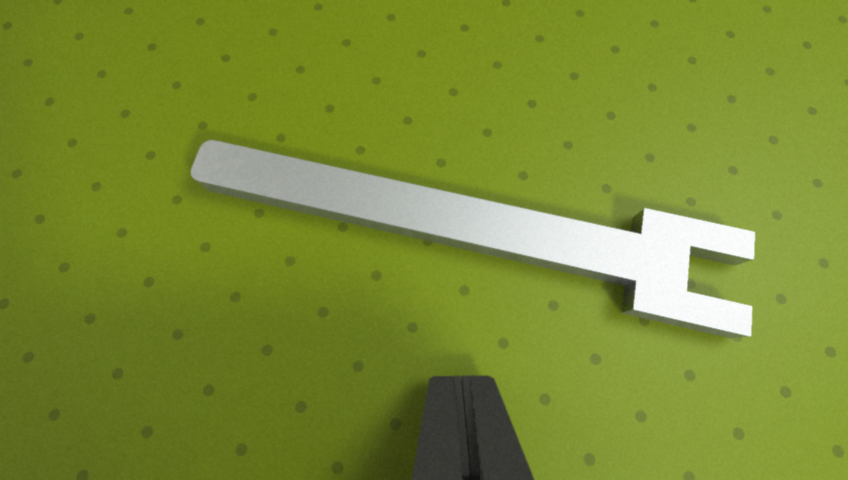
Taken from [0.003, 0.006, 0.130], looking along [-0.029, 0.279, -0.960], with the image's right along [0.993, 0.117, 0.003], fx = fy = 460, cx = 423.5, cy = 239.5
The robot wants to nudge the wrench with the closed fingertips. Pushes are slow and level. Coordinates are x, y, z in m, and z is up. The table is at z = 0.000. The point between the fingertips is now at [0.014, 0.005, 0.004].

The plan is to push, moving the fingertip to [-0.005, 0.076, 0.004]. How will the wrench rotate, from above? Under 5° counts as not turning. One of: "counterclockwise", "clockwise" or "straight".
clockwise

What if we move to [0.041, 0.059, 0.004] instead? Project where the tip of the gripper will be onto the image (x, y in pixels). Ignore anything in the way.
[572, 199]

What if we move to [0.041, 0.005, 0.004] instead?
[566, 394]

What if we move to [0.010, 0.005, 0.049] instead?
[458, 382]

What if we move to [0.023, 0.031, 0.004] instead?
[502, 286]

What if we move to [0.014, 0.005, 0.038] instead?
[474, 383]
